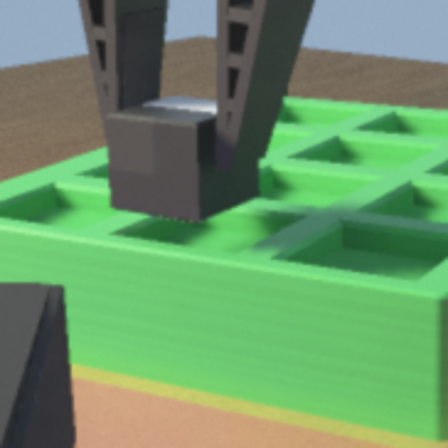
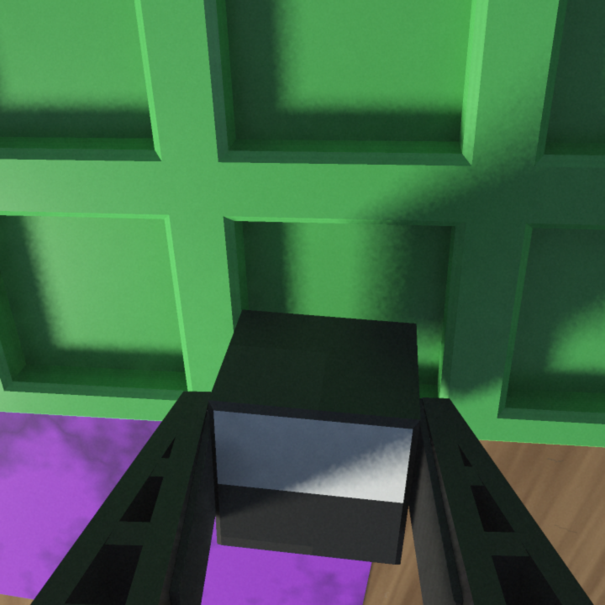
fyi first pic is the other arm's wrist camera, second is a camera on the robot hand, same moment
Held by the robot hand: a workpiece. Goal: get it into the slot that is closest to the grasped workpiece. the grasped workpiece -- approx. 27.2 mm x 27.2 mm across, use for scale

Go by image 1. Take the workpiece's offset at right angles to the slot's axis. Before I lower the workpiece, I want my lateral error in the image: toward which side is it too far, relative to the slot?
The left.

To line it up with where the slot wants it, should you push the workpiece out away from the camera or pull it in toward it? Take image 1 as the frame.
Push out

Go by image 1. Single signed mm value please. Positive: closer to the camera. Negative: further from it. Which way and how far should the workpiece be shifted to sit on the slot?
-5.3

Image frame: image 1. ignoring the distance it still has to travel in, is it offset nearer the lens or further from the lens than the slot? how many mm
nearer the lens, 5.3 mm
